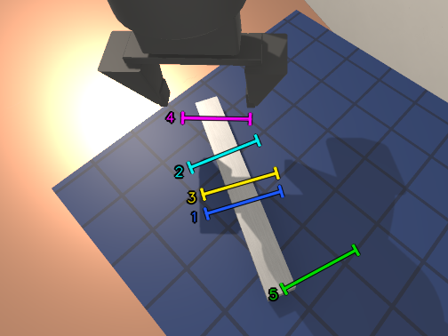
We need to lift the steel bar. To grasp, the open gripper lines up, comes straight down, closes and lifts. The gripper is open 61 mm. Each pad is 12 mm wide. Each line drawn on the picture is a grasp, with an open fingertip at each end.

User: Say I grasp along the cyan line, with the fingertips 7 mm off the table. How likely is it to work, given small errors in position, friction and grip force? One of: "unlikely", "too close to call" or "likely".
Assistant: likely
